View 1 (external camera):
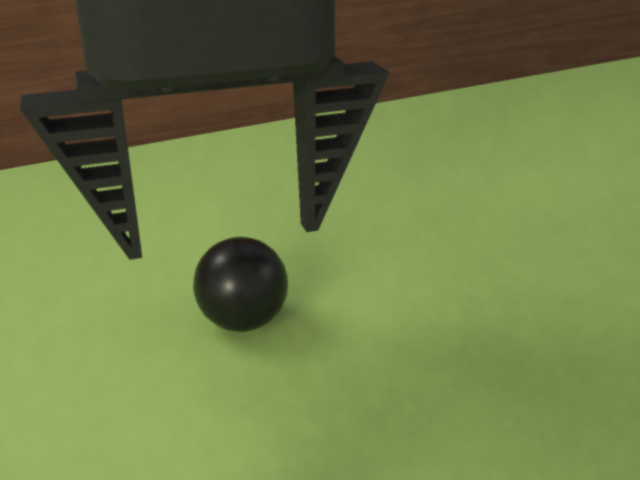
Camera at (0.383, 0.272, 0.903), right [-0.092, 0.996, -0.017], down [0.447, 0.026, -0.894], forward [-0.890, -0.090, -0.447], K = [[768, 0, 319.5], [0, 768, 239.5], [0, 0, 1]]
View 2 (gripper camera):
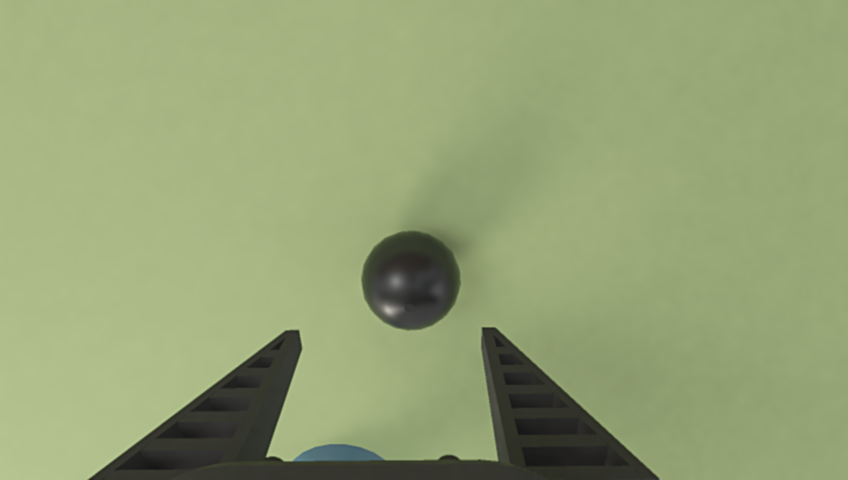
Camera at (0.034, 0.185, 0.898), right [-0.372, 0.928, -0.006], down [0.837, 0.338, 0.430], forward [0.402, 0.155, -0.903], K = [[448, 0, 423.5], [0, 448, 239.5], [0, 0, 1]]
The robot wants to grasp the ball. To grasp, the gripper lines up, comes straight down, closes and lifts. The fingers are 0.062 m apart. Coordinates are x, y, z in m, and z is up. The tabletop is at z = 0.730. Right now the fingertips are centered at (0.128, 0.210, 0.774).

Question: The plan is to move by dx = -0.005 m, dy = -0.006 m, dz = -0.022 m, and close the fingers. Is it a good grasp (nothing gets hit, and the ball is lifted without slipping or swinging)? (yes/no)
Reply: yes

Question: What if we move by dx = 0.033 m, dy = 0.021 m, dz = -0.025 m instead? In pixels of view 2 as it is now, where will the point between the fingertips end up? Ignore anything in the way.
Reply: (415, 373)

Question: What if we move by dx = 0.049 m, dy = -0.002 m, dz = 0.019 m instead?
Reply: (334, 476)

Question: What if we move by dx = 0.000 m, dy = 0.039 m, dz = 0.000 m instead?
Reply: (493, 371)

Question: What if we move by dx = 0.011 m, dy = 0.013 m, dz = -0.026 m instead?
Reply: (414, 328)

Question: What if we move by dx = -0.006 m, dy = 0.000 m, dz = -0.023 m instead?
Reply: (400, 289)

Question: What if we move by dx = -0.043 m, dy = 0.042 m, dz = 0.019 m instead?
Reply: (579, 313)
